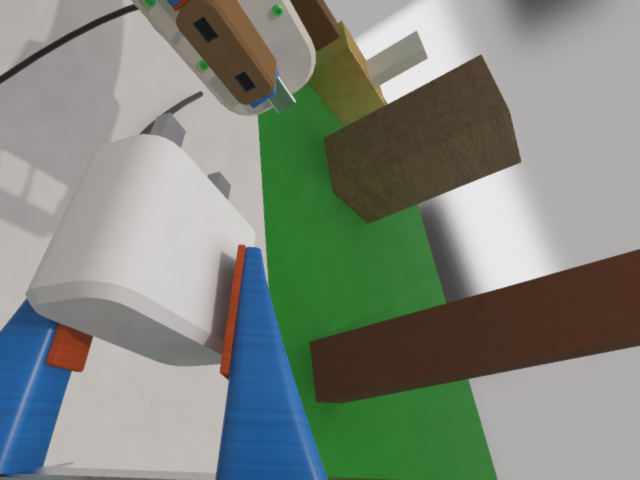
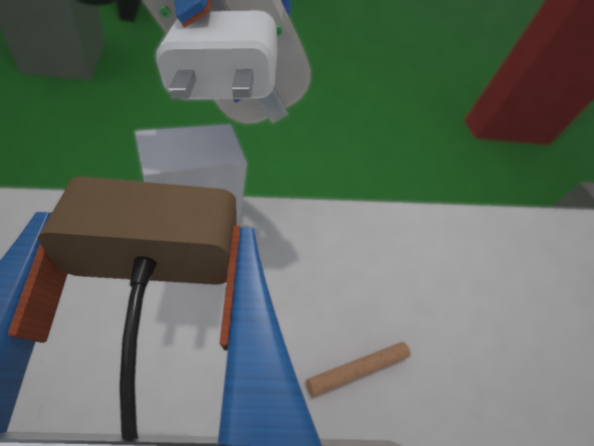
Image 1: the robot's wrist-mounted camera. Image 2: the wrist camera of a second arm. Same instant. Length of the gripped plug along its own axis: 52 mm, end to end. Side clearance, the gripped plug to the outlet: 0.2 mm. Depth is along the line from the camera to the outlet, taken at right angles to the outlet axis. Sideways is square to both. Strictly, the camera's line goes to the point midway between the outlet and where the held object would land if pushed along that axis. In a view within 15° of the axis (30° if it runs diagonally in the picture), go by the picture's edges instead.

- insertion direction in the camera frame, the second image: [0.00, 0.77, -0.64]
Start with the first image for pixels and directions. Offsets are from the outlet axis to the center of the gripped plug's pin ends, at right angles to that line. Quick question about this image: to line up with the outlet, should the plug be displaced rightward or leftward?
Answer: It should be displaced rightward.
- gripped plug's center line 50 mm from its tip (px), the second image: (227, 39)
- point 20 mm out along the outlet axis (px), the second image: (180, 153)
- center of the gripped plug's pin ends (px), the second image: (209, 93)
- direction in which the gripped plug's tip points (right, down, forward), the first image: [0.03, -0.84, 0.54]
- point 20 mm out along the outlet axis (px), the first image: (219, 91)
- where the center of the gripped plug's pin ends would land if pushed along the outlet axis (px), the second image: (178, 204)
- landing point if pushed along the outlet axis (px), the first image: (220, 48)
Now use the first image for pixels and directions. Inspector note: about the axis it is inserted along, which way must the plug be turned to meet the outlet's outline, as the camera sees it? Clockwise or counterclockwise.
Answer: counterclockwise
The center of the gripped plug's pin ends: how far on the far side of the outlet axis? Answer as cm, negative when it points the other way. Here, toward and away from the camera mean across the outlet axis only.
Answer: -0.26
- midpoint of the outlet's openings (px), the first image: (226, 57)
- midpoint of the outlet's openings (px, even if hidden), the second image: (164, 204)
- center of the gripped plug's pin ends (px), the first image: (198, 153)
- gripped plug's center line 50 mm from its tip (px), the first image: (149, 329)
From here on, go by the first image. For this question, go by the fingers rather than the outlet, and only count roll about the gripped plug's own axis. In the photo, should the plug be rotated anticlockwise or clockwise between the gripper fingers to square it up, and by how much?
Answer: It should be rotated 26° clockwise between the fingers.
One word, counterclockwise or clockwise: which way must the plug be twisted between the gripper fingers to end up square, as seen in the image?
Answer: clockwise
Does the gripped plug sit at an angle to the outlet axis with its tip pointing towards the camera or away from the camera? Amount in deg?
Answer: towards, 3°
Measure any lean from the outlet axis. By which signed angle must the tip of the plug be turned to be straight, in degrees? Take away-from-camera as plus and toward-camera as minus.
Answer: +3°
